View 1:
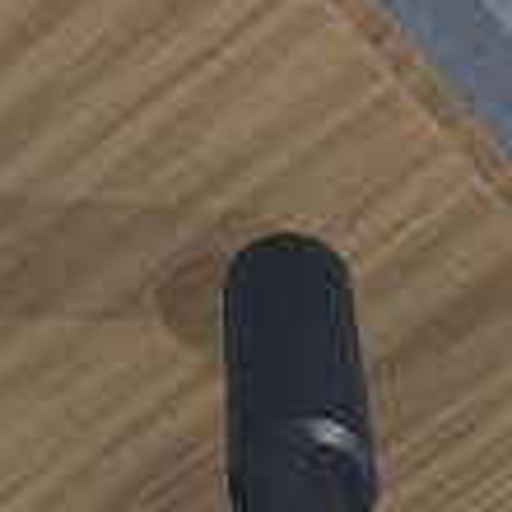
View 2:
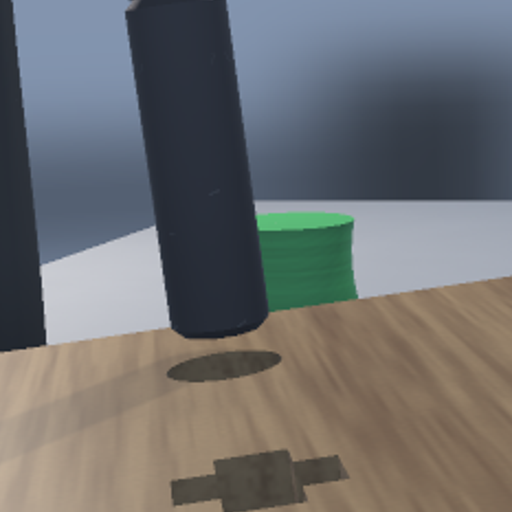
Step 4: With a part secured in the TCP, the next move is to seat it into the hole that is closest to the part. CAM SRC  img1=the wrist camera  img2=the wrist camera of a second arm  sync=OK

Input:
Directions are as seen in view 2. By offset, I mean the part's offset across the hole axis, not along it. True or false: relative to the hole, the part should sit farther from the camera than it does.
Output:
False
